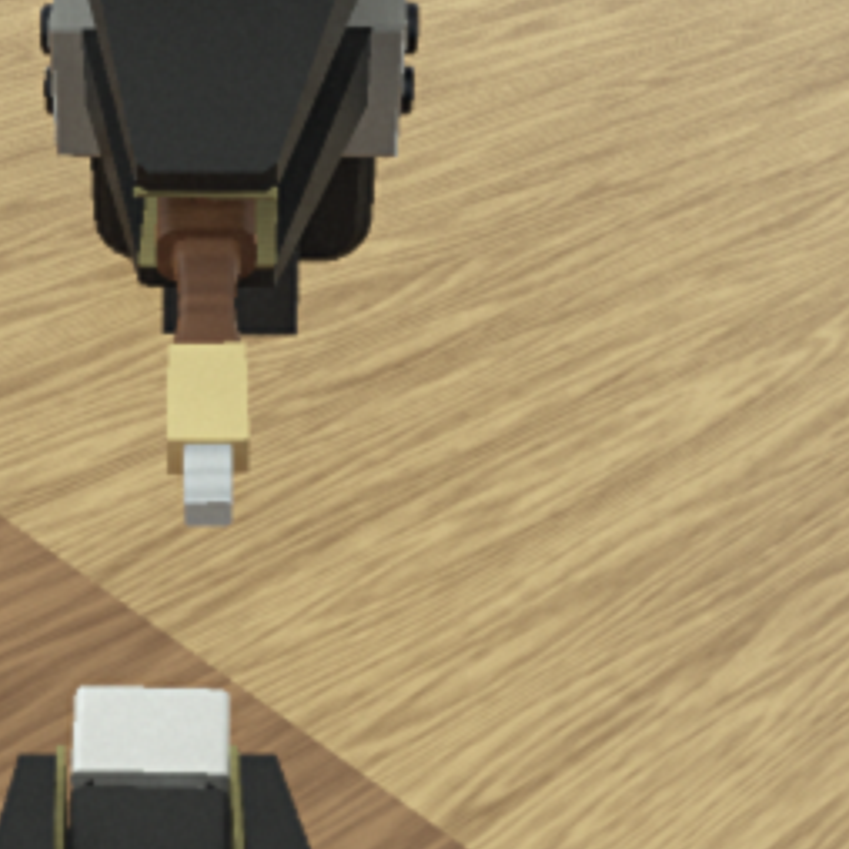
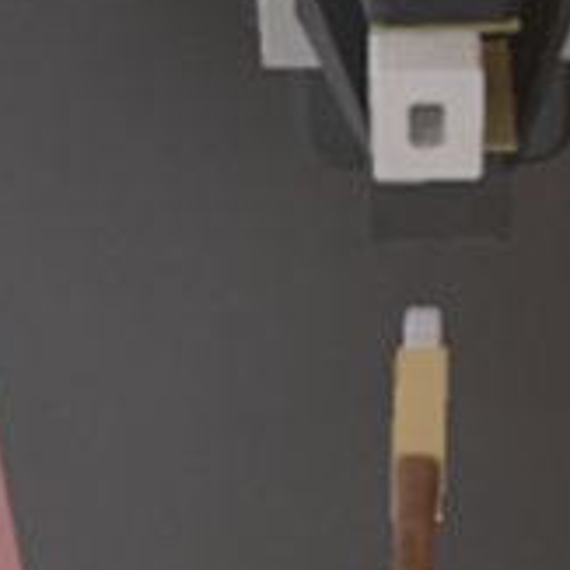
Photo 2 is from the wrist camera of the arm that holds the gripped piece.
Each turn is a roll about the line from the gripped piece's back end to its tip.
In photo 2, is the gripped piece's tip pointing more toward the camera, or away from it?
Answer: away
